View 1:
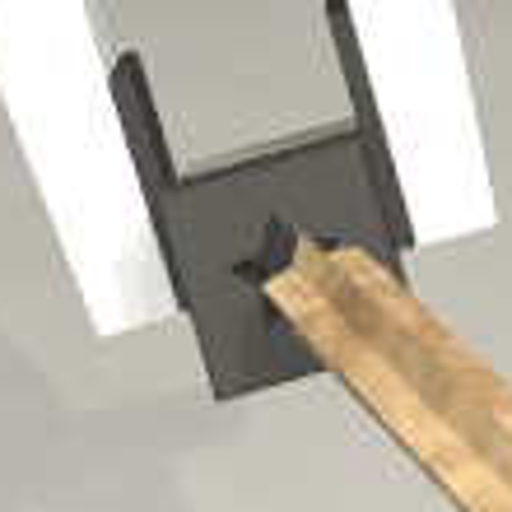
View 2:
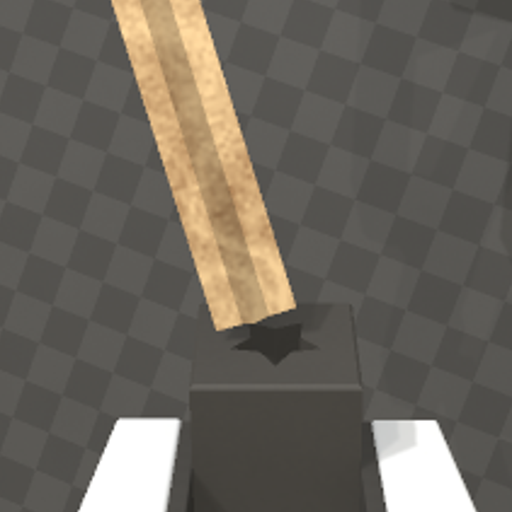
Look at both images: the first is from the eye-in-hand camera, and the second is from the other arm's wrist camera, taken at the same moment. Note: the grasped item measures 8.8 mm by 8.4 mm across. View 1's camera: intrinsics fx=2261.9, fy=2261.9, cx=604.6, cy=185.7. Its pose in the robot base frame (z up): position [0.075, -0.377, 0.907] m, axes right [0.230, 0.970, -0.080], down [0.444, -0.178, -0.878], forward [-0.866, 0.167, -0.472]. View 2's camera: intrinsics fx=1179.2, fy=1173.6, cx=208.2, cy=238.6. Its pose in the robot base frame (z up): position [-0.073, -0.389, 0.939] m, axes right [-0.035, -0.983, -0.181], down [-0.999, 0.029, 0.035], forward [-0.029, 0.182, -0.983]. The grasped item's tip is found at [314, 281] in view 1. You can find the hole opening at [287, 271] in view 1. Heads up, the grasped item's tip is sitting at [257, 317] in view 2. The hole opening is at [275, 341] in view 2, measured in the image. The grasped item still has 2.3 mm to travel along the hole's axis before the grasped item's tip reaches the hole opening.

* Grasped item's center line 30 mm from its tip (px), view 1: [471, 439]
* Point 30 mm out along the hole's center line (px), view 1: [273, 321]
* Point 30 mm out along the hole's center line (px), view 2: [274, 69]
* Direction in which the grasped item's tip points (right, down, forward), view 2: [0.30, 0.95, 0.03]
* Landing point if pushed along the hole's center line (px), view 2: [257, 335]
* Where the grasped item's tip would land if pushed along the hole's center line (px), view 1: [314, 278]
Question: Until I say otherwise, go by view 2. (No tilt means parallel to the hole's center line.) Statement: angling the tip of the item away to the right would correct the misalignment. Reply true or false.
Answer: false
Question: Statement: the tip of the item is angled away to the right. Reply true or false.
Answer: true
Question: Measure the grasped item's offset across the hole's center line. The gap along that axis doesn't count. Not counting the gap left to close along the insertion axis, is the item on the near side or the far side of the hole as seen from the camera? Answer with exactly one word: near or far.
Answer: far
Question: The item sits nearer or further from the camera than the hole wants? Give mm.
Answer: Further, 1.2 mm.
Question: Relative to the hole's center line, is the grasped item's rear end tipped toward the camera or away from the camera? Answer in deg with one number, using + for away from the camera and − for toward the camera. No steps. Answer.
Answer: +23
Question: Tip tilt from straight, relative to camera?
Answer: 23° toward the camera.
